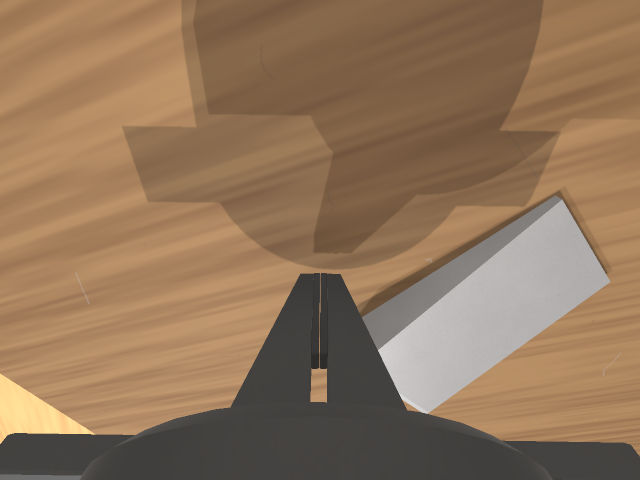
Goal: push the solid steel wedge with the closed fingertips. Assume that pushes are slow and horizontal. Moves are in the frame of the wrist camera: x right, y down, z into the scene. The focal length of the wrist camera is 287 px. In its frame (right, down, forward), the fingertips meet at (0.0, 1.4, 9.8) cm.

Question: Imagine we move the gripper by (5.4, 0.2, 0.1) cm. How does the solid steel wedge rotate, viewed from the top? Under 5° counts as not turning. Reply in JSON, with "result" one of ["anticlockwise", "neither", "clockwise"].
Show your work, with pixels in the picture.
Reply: The push goes from (320, 280) to (478, 286).
In the picture, it goes mostly right.
The center of mass is at (451, 328).
The push's line passes above the center of mass.
Pushing right, above the center of mass, turns it clockwise.
Answer: {"result": "clockwise"}

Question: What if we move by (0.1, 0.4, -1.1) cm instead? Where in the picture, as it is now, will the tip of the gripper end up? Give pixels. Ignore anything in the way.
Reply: (323, 298)

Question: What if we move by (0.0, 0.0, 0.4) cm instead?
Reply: (320, 278)

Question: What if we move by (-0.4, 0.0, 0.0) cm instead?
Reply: (309, 281)
